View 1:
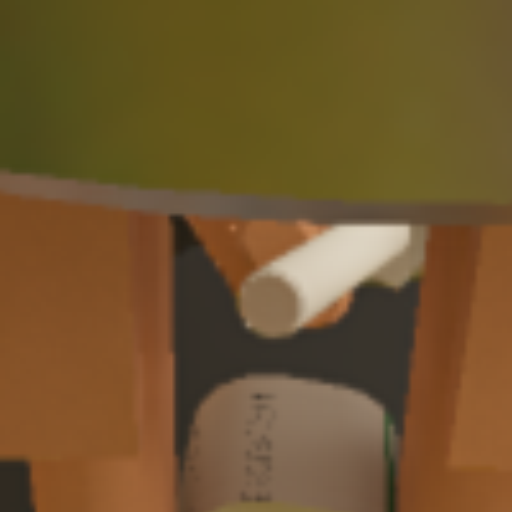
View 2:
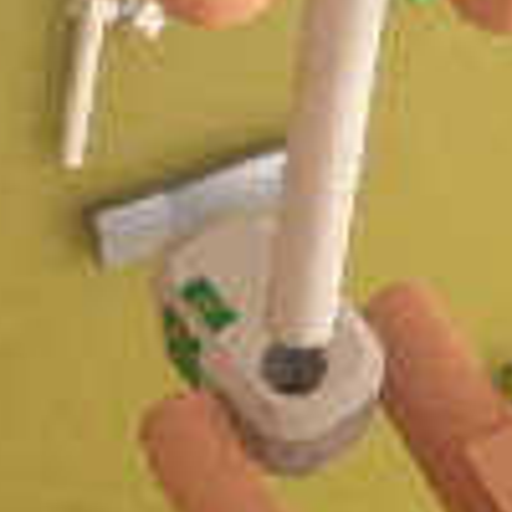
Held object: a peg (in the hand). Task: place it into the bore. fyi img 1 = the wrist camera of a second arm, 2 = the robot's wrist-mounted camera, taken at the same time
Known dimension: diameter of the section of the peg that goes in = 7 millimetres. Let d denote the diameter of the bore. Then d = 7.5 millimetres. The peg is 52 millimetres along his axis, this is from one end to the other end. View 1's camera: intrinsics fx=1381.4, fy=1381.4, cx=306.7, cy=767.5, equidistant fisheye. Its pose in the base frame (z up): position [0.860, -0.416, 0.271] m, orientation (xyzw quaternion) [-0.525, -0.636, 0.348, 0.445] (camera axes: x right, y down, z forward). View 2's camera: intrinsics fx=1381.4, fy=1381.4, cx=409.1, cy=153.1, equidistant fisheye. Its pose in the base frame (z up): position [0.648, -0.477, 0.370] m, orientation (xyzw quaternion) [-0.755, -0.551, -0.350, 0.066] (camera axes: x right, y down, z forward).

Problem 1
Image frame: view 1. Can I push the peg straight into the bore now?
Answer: Not yet. Tilt the peg's rear end 17° left and 24° toward the camera, pivoting on its tip. Move the peg 1 mm right and 2 mm away from the camera. Then push it straight in.
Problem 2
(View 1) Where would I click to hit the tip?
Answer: (270, 304)
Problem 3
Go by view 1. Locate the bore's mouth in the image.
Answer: (275, 424)
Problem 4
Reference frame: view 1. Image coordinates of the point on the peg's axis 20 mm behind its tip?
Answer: (327, 266)
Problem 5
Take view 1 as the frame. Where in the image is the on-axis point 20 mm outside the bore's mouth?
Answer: (281, 292)
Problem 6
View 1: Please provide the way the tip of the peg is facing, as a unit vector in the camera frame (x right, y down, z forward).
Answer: [-0.29, 0.51, -0.81]
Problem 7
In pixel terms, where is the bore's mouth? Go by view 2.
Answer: (293, 365)
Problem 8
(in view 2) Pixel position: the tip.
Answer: (297, 328)
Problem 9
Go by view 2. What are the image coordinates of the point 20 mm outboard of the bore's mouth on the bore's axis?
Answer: (299, 292)
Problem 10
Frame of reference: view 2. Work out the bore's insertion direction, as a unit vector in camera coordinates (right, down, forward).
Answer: [-0.10, 0.50, 0.86]
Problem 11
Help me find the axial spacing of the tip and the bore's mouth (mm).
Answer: 16
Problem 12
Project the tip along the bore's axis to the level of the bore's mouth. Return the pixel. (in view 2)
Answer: (293, 382)
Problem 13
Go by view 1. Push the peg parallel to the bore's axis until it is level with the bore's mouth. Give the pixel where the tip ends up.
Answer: (265, 409)
